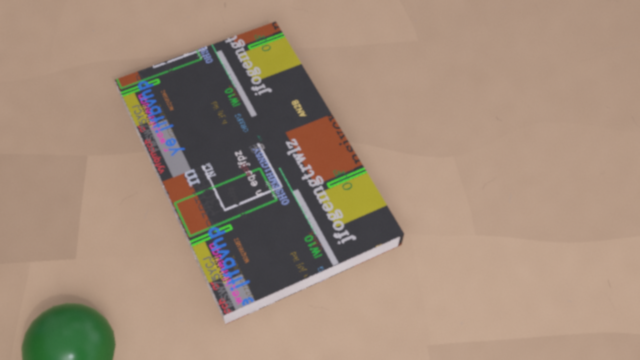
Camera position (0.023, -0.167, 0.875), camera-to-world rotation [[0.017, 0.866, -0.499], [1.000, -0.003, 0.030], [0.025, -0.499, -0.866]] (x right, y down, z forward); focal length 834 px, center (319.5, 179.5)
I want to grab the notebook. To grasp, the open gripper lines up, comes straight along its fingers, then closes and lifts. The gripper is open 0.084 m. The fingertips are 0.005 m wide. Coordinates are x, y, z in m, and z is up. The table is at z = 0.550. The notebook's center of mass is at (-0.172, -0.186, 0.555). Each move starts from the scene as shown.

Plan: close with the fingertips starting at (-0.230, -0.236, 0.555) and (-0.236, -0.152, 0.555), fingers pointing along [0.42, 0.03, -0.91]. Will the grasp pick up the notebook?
No.

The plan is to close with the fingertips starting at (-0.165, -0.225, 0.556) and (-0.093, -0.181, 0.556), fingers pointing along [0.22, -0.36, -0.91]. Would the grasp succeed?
No.
